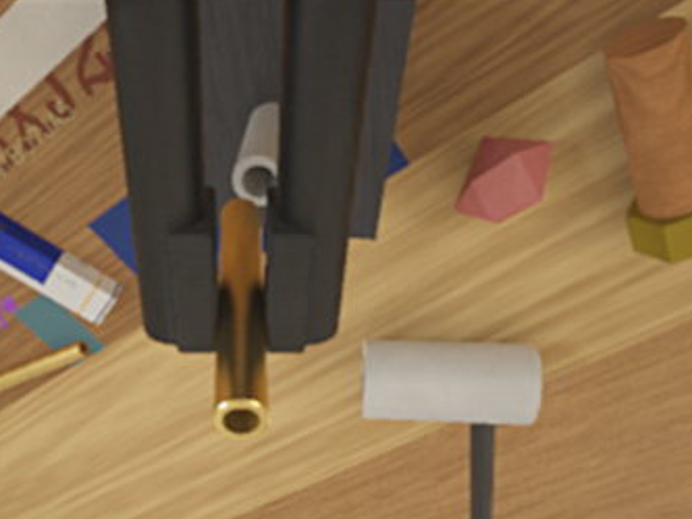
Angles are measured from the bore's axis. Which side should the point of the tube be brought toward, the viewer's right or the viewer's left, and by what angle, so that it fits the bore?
The viewer's right, 7°

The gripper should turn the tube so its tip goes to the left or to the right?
So the tip goes to the right.

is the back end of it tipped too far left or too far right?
right

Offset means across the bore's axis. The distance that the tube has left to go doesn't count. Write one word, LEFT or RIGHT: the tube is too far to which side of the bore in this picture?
LEFT

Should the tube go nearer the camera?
No
